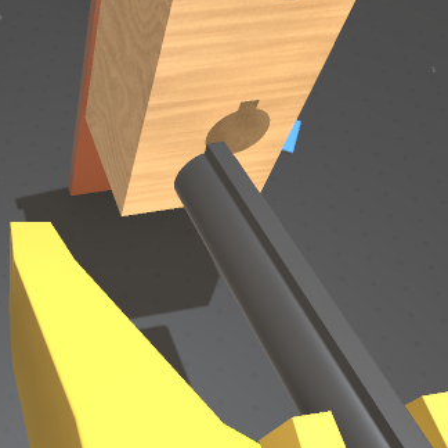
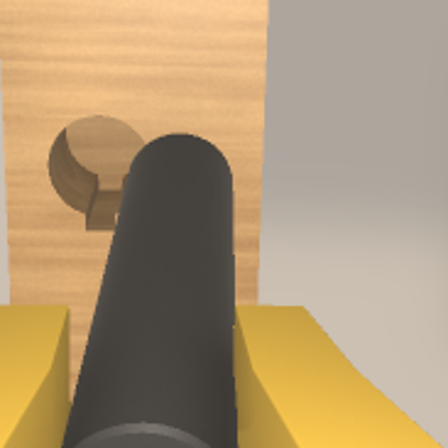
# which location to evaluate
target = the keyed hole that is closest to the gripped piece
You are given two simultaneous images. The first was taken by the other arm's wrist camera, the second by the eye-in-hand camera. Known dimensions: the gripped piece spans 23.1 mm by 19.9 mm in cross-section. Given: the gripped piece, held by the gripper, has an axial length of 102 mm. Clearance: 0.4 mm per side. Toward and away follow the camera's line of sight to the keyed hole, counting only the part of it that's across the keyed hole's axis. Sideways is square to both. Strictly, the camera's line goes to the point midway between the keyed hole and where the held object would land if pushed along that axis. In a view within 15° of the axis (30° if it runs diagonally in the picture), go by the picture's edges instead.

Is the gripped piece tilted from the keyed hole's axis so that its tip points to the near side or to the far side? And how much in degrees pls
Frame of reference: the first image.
far side, 4°
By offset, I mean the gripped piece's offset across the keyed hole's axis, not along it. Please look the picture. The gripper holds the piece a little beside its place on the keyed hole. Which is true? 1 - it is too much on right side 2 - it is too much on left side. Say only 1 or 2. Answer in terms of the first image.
2
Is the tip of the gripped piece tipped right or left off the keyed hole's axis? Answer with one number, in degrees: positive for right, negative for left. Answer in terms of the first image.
-5
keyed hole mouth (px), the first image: (237, 132)
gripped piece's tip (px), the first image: (204, 174)
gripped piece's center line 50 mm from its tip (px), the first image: (289, 311)
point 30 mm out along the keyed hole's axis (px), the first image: (278, 207)
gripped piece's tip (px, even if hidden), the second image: (180, 183)
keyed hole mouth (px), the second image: (99, 166)
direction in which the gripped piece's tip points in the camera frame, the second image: [0.04, -0.41, 0.91]
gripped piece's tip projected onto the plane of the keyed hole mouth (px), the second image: (180, 166)
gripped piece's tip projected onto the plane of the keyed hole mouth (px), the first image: (188, 139)
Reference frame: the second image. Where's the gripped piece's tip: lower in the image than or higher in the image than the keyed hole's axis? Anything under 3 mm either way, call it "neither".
neither
